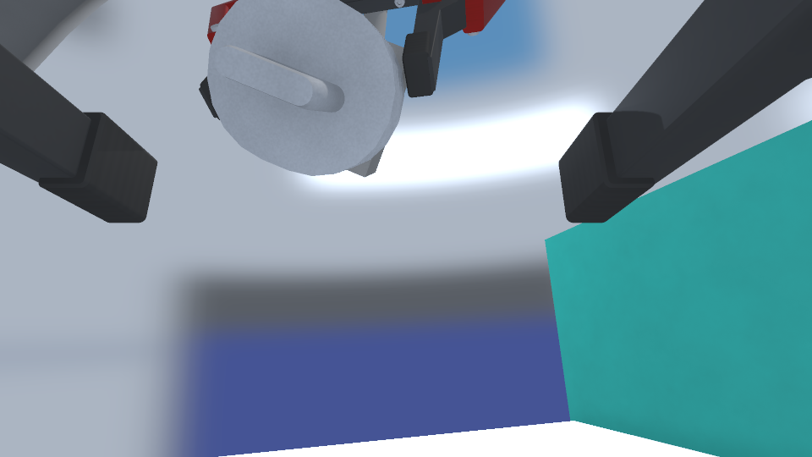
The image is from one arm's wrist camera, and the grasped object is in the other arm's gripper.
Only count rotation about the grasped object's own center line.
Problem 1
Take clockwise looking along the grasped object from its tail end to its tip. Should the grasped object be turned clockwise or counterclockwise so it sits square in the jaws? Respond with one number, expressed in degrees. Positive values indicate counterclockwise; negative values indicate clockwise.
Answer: -27
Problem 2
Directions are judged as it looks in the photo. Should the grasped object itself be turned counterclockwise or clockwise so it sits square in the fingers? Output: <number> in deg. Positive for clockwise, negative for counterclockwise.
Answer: -27
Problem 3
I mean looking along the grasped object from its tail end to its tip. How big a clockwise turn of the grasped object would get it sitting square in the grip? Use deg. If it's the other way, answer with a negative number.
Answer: 27
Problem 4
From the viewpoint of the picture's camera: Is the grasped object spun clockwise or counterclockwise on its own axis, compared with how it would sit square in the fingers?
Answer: Clockwise
